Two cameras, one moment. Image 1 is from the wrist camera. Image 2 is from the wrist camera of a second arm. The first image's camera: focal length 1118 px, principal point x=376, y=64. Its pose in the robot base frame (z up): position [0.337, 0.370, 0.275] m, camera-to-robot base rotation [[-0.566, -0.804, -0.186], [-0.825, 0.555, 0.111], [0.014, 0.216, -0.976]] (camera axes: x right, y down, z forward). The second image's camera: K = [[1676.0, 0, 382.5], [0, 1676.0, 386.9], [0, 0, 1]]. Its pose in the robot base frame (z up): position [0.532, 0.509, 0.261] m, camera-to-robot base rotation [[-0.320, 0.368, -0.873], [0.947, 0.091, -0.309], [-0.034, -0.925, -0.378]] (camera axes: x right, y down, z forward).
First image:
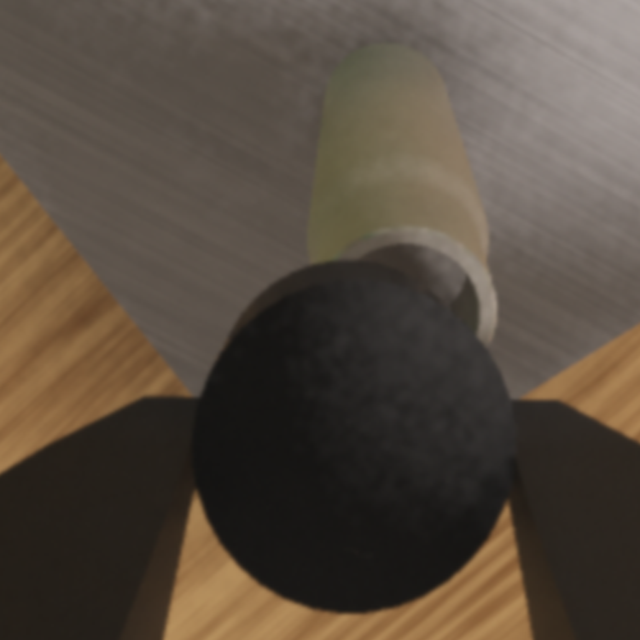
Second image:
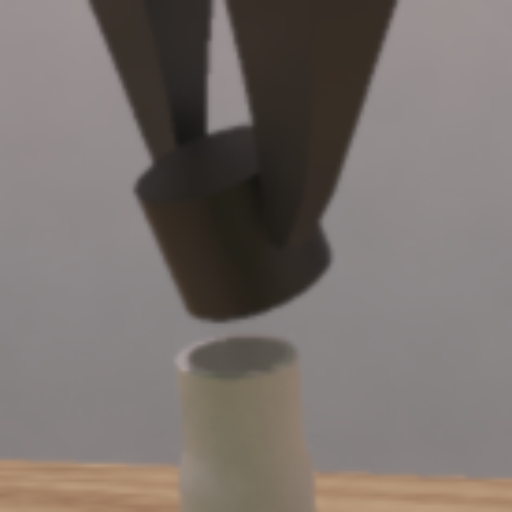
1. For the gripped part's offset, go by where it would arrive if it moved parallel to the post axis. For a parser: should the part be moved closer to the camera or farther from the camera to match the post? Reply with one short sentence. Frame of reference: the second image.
It should be moved farther from the camera.
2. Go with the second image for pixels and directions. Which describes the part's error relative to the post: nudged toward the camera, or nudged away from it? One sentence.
It's nudged toward the camera.
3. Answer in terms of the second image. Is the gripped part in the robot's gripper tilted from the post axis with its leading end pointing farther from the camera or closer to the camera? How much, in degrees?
Farther, 7.3 degrees
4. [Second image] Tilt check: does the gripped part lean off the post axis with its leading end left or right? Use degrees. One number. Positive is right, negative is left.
16.8
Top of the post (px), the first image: x=404, y=314
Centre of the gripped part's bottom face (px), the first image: x=346, y=391
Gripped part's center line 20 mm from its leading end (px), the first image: x=354, y=439
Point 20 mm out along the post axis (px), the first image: x=412, y=407
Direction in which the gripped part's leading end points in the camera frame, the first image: [-0.06, 0.10, 0.99]
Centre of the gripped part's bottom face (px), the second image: x=258, y=279
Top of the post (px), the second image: x=237, y=354
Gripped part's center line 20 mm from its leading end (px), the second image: x=215, y=173
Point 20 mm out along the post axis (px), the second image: x=229, y=241
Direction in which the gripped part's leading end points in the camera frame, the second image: [0.31, 0.81, 0.49]
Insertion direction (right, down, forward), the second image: [0.03, 0.93, 0.38]
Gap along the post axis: 15 mm
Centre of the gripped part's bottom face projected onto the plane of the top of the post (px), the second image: x=264, y=362
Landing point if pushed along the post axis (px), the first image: x=348, y=325
